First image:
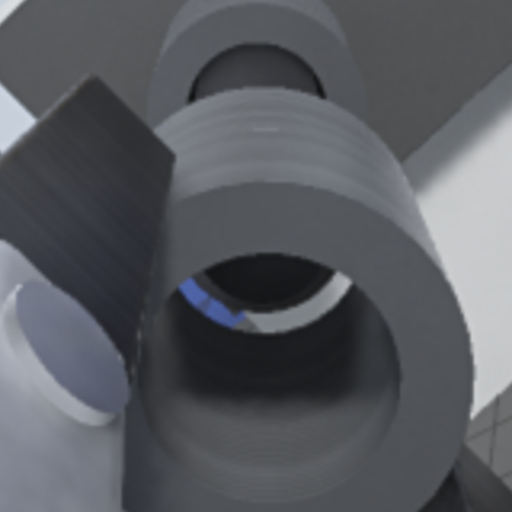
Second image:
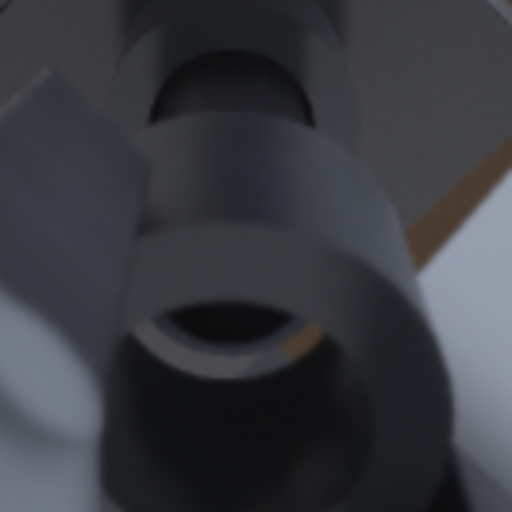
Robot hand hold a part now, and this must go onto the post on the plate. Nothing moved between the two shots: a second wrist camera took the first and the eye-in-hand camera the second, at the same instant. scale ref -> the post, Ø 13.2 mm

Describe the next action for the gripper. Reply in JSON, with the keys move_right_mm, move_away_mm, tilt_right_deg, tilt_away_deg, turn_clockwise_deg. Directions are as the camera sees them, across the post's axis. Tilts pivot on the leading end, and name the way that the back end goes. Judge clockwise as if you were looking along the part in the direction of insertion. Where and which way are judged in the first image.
{"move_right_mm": -0.1, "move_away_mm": 0.1, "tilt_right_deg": 0, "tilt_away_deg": 0, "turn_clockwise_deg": 0}
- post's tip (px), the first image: (261, 237)
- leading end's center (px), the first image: (263, 237)
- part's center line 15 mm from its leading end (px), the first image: (267, 333)
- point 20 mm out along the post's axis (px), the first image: (267, 374)
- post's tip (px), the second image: (230, 276)
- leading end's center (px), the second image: (228, 278)
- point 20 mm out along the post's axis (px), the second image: (228, 425)
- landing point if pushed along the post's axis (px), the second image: (228, 277)
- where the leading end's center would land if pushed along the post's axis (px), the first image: (263, 236)
